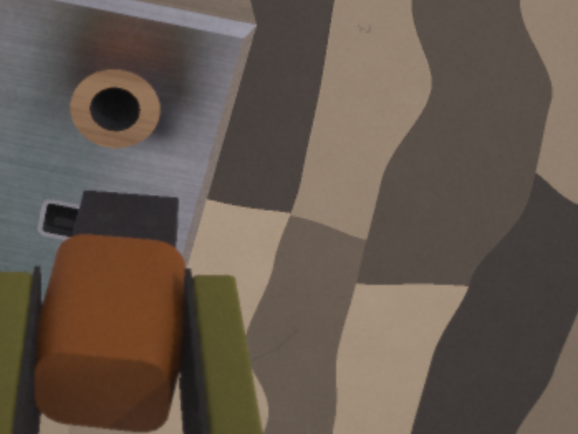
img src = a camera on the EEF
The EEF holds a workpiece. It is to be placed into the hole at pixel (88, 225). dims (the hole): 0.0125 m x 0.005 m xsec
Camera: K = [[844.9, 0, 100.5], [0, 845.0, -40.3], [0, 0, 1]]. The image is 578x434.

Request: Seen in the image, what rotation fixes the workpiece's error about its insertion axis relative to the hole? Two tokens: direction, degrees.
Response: clockwise 11

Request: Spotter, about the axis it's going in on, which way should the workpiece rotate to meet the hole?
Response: Clockwise

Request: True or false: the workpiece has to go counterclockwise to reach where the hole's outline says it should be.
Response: False.

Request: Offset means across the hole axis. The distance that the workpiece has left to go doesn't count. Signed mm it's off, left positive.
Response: -5.4 mm

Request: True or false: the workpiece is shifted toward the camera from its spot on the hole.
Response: True

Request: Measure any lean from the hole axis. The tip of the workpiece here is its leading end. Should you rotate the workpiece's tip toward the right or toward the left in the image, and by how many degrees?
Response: Toward the left, 4°

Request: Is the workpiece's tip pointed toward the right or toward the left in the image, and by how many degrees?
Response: Toward the right, 4°

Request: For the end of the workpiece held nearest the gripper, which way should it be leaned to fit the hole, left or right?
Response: right
